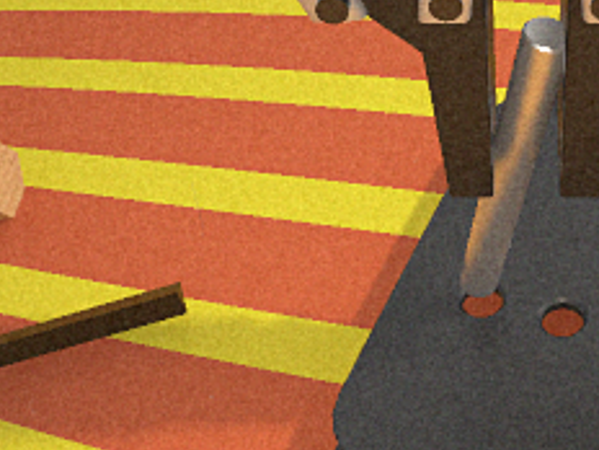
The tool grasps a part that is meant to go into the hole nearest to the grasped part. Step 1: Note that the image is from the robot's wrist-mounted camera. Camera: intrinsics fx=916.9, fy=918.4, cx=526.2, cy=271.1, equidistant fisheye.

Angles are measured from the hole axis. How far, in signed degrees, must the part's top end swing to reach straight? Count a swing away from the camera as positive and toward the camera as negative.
+8°

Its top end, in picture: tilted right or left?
right

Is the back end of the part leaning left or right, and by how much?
Right, 13°

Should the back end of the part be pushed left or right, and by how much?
Left, 13°

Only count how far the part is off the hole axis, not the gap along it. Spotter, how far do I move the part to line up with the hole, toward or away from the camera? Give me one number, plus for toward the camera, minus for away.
-2.1 mm

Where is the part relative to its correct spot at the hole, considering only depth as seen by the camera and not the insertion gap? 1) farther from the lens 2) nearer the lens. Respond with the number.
2
